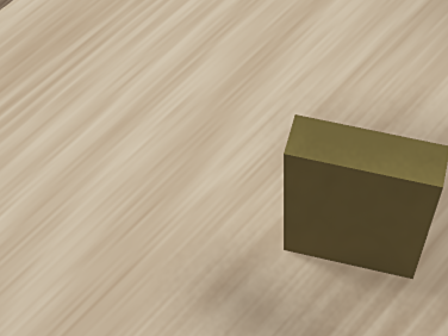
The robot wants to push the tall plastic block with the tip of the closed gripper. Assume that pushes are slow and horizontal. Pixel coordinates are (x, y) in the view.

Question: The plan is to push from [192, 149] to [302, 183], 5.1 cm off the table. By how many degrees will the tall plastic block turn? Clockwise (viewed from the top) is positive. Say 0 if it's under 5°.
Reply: 0
